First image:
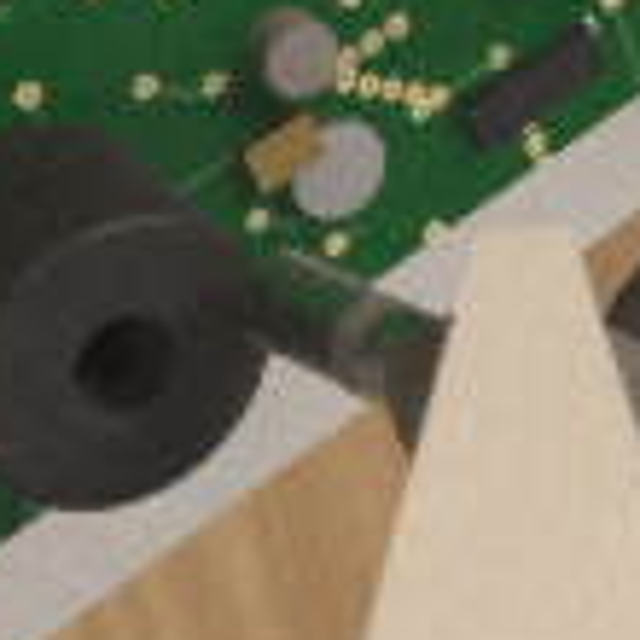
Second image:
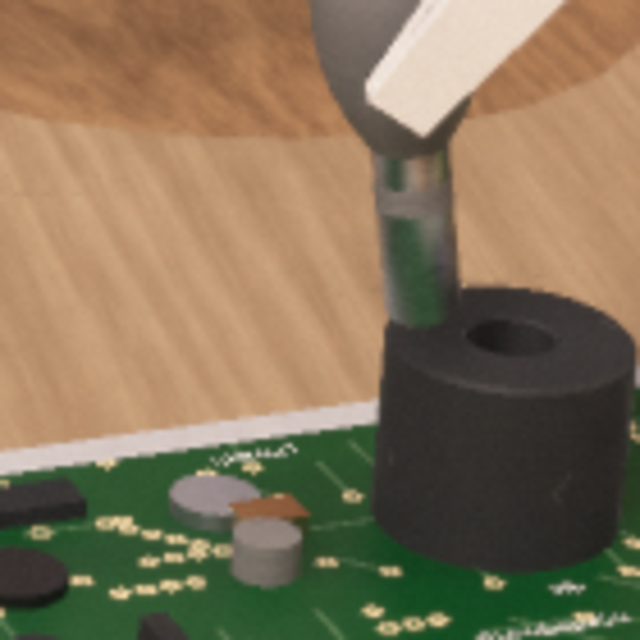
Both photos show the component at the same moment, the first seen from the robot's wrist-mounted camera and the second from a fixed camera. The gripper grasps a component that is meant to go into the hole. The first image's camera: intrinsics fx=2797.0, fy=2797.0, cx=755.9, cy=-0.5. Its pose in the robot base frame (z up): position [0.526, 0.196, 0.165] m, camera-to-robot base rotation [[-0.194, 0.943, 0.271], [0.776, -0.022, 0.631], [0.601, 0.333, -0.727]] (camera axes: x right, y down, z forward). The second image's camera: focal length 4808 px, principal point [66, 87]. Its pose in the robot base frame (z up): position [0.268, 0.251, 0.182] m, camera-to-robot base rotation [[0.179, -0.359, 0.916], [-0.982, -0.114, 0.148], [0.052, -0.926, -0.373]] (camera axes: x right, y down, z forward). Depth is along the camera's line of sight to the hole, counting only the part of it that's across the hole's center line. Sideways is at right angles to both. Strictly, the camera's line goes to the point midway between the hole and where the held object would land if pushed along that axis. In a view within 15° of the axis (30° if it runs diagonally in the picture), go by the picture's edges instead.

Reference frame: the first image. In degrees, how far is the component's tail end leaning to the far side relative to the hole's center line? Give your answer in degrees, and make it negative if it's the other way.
2

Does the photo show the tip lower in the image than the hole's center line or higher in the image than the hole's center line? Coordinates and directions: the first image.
Higher

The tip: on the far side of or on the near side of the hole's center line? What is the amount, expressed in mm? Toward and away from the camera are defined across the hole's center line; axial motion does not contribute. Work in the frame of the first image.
0.9 mm to the far side

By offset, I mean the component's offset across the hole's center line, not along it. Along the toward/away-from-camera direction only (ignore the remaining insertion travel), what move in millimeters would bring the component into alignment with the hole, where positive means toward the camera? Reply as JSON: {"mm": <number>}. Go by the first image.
{"mm": 0.9}

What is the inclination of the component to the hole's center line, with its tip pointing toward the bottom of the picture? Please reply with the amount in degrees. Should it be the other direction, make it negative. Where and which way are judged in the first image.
10
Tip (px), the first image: [272, 295]
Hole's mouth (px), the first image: [128, 367]
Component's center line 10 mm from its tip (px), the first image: [382, 349]
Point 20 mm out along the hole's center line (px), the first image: [294, 531]
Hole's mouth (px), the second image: [511, 336]
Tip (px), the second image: [423, 308]
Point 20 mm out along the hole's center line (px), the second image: [535, 88]
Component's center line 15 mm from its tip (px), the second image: [408, 126]
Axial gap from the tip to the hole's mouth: 4.0 mm
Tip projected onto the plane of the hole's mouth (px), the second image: [419, 357]
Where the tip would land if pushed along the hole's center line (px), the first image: [239, 266]

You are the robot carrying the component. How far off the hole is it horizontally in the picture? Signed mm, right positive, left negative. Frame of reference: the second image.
-6.7 mm

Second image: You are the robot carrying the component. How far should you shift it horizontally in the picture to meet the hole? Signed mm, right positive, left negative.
+6.7 mm
